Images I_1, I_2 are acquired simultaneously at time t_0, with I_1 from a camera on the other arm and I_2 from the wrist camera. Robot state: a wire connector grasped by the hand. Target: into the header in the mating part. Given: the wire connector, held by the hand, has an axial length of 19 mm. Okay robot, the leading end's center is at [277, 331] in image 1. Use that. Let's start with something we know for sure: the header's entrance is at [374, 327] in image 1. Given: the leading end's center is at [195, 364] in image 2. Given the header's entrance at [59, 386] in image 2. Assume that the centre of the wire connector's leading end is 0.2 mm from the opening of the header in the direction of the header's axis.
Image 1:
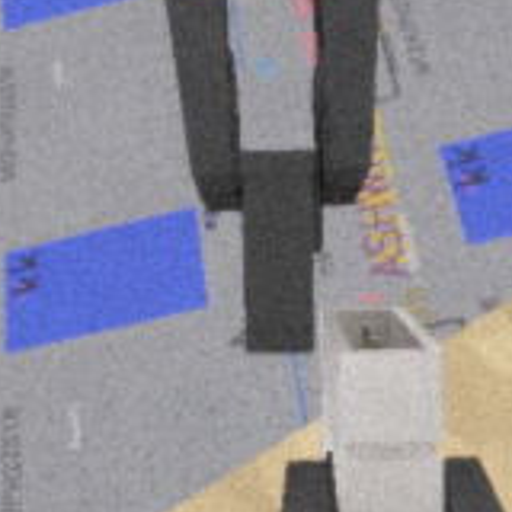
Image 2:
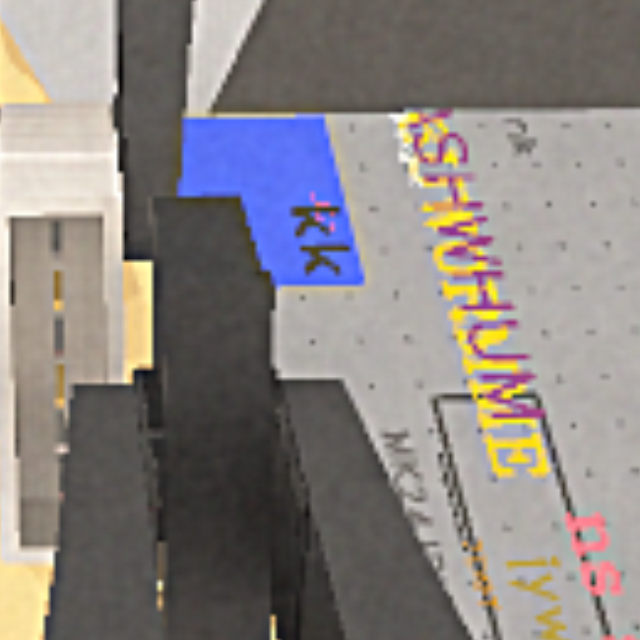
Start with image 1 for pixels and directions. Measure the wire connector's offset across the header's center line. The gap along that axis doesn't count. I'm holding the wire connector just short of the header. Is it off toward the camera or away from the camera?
It's off toward the camera.
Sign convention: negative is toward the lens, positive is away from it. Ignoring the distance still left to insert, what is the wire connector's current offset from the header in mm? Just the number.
-2.4
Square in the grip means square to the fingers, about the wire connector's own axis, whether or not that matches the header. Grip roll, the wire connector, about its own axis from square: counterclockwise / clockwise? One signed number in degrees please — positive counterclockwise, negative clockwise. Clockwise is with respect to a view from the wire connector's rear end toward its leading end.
0
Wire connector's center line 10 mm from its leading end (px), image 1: [275, 238]
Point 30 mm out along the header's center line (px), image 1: [371, 48]
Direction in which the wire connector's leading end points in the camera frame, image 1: [0.02, 0.99, 0.12]
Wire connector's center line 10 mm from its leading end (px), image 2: [206, 424]
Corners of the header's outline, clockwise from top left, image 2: [8, 215], [103, 214], [108, 547], [18, 548]
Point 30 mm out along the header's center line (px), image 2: [62, 599]
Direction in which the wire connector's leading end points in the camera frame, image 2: [0.05, -0.29, 0.96]
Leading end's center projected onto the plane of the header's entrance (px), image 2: [195, 363]
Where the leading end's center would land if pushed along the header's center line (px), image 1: [277, 332]
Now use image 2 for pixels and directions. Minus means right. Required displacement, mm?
10.7 mm
